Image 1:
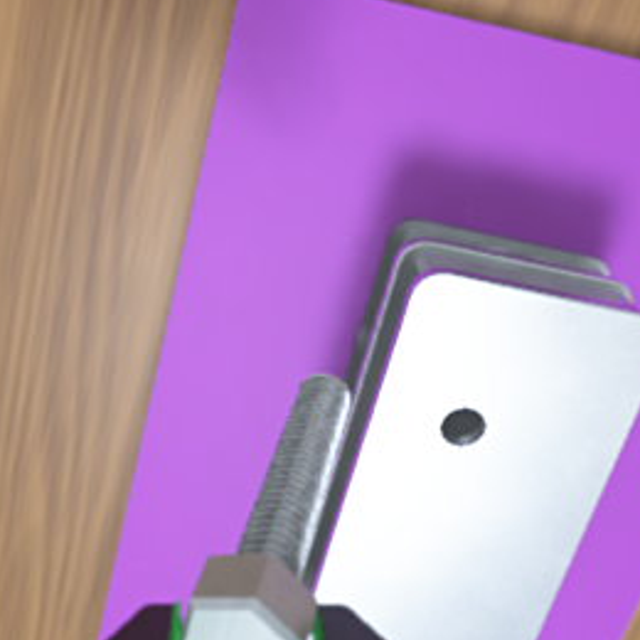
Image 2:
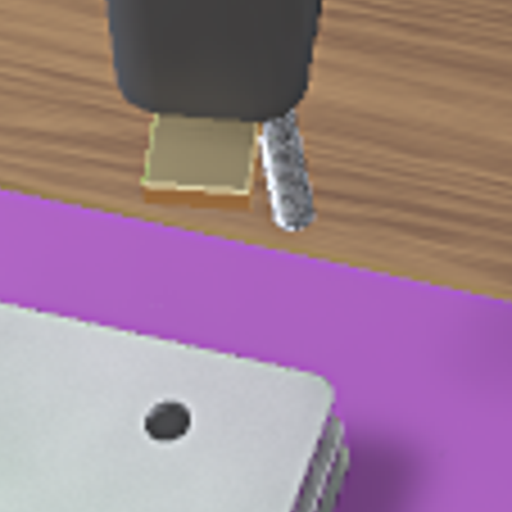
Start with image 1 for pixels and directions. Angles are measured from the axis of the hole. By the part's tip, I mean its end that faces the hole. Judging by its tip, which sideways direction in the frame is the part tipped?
Right
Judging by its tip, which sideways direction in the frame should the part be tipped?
Left
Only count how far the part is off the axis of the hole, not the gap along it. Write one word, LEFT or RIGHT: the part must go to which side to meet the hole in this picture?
RIGHT
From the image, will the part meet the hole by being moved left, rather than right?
No
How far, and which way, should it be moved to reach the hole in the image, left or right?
20 mm right
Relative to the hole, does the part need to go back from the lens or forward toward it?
Back from the lens, 34 mm.
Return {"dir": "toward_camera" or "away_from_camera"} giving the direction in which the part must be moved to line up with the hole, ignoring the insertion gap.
{"dir": "away_from_camera"}
